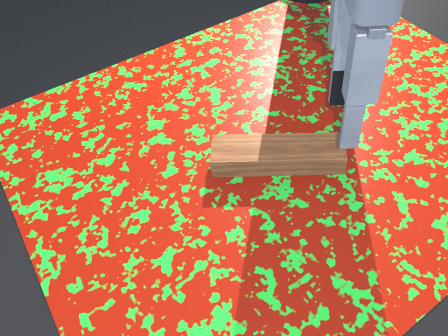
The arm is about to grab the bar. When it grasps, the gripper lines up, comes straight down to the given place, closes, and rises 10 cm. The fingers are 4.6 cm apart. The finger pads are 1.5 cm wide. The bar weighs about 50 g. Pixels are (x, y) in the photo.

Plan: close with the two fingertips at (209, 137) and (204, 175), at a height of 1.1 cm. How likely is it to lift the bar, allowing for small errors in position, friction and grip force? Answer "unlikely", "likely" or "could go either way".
could go either way
